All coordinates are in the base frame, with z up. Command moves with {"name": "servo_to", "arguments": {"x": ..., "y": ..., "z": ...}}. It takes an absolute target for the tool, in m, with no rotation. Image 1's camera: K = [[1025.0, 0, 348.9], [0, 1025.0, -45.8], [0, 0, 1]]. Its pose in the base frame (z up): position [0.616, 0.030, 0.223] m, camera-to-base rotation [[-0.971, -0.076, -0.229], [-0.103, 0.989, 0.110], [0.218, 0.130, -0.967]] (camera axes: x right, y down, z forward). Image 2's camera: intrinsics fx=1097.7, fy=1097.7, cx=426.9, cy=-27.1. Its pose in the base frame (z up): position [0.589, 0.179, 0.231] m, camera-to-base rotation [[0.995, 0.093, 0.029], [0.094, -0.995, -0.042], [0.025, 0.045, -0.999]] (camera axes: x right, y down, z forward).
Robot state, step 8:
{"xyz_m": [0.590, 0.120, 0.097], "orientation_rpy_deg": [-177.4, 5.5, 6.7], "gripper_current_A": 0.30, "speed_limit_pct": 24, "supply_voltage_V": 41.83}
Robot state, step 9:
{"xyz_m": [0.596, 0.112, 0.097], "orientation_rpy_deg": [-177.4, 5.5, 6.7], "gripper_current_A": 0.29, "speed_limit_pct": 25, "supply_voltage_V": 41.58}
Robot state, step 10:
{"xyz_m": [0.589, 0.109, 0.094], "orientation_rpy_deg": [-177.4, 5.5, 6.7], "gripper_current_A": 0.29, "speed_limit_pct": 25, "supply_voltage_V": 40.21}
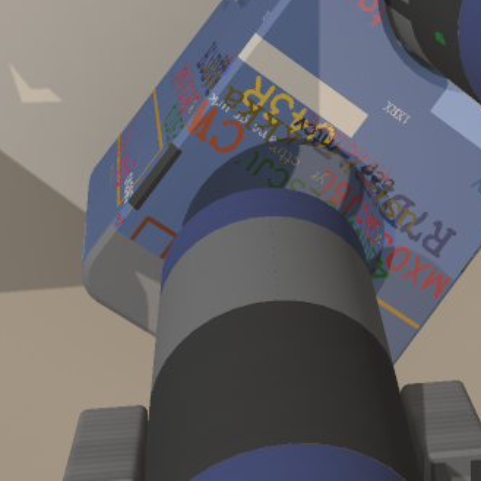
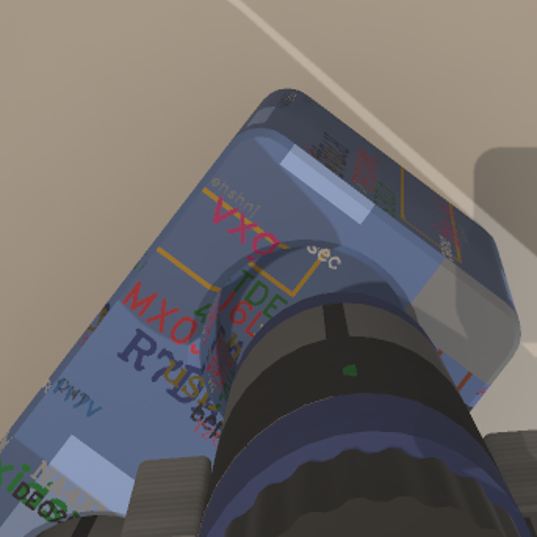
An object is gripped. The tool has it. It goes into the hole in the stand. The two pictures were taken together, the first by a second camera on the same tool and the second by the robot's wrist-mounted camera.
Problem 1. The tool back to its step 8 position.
{"name": "servo_to", "arguments": {"x": 0.590, "y": 0.120, "z": 0.097}}
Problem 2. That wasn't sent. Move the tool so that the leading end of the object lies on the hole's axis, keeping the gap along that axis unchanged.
{"name": "servo_to", "arguments": {"x": 0.582, "y": 0.110, "z": 0.094}}
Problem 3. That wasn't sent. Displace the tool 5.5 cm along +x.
{"name": "servo_to", "arguments": {"x": 0.644, "y": 0.109, "z": 0.094}}
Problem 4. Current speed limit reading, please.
25%
